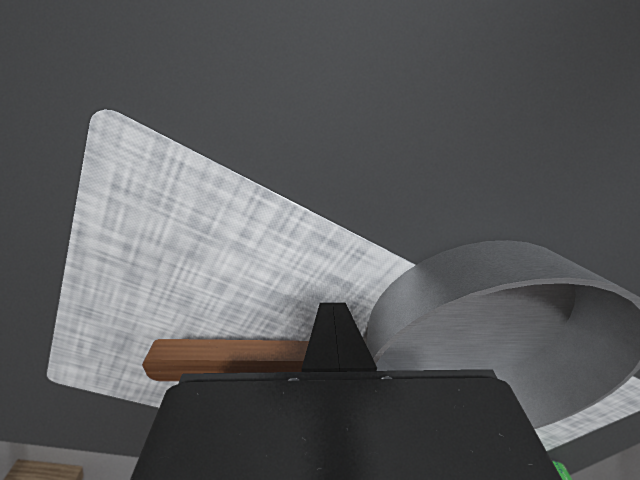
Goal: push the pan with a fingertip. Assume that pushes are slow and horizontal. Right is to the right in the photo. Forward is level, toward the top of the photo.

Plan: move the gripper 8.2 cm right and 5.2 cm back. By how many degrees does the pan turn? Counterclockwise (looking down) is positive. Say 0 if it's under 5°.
0
